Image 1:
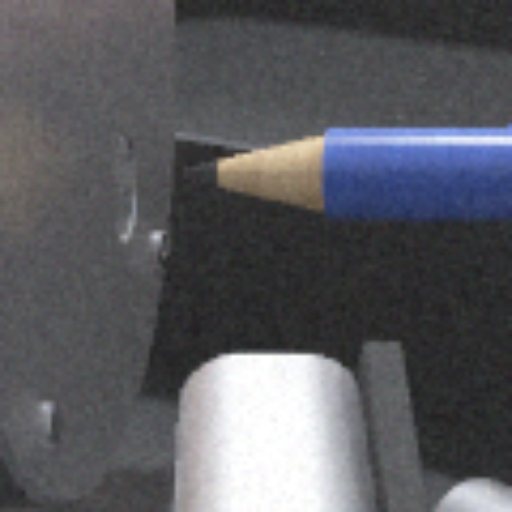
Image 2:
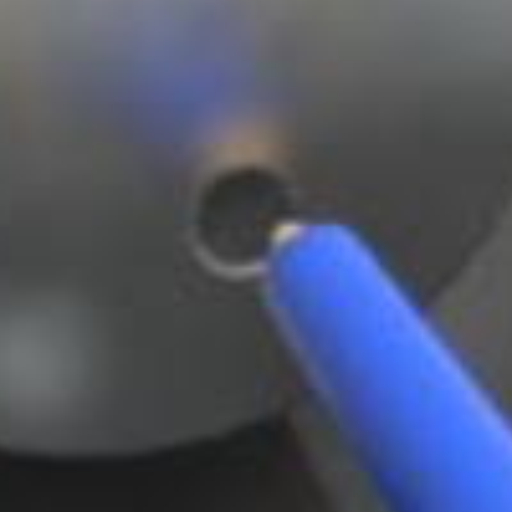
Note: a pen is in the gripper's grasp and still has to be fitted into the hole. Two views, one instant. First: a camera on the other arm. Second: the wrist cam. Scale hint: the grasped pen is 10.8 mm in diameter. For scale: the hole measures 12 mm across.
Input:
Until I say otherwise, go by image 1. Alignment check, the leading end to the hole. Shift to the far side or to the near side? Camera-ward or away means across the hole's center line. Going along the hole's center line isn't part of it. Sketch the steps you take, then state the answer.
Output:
Image 1: leading end at [184, 173], hole at [124, 187]
Image 2: leading end at [280, 227], hole at [245, 219]
Let g be the gap along the axis, d the offset away from image 1's camera, and s the offset downward in image 1
s ≈ -1.6 mm
In image 1 it looks 7.1 mm out along the axis: 0.97 g + 0.23 d = 7.1
In image 2 it looks 3.0 mm out along the axis: 0.34 g + 0.74 d + 0.58 s = 3.0
Solving: g = 6.8 mm, d = 2.2 mm
So: near side
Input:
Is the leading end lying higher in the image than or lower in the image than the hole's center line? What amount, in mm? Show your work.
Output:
Leading end at [184, 173], hole at [124, 187]
Gap along the axis ≈ 6.8 mm
Pushed straight in, it lands at [129, 173]
Its miss has a component of 13.5 px toward the top of the picture
Scale that way ≈ 8.37 px/mm
Offset = 13.5 / 8.37 = 1.6 mm
So: 1.6 mm higher
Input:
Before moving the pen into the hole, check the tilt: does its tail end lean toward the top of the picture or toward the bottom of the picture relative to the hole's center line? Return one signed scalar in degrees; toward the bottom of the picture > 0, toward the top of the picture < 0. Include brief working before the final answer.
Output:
Leading end at [184, 173]
30 mm back along its center line: [437, 173]
If it were straight, that would be at [437, 173]
The difference has a component of 0.2 px toward the bottom of the picture
At about 8.61 px/mm, that's 0.2 / 8.61 = 0.0 mm
Its tail end leans asin(0.0 / 30) = 0° that way
So: 0
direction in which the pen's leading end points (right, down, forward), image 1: [-0.96, 0.00, 0.27]
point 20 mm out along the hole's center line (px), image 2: [279, 272]
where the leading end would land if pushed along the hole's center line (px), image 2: [268, 211]
